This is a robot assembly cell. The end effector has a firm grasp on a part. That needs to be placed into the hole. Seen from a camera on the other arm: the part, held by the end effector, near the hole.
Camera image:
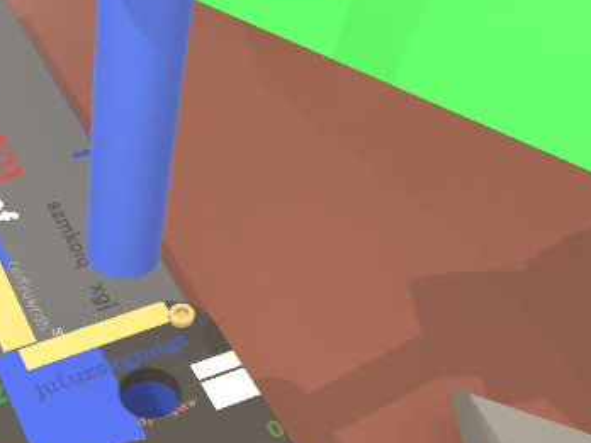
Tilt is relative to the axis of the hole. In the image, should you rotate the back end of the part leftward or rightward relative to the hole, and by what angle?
Leftward, 1.6°
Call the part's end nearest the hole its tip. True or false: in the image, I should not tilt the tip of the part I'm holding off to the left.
True
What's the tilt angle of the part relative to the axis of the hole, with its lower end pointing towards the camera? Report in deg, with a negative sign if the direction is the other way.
10.5
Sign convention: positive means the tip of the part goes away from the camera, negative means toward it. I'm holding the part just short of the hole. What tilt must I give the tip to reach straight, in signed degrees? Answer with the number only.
10.5
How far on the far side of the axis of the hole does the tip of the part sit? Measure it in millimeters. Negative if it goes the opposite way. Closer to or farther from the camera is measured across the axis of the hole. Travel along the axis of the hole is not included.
2.9
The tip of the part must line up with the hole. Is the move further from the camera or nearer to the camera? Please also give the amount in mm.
Nearer, 2.9 mm
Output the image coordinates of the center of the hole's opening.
[150, 391]
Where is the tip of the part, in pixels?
[122, 255]
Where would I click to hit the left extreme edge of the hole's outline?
[119, 389]
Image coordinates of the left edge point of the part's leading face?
[85, 252]
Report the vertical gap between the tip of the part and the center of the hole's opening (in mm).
30.2 mm
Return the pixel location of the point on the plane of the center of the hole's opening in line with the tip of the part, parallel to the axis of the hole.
[116, 375]
